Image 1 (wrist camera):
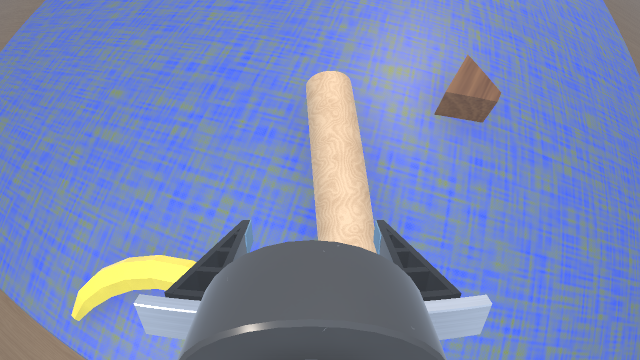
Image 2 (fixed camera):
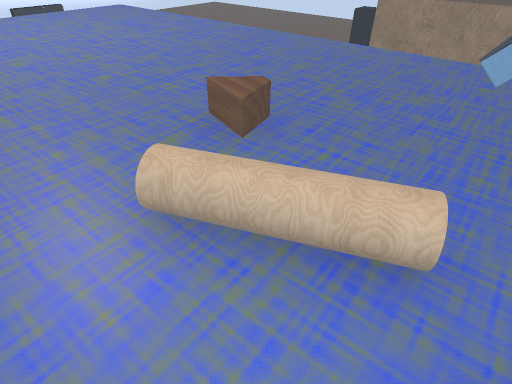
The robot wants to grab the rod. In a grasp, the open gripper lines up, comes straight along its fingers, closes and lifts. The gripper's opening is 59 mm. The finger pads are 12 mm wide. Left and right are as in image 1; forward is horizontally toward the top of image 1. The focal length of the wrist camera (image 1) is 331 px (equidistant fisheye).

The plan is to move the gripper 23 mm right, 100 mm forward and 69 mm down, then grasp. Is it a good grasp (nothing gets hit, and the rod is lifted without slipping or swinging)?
Yes.

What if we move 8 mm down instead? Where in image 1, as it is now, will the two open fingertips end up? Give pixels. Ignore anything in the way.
(255, 234) and (371, 235)
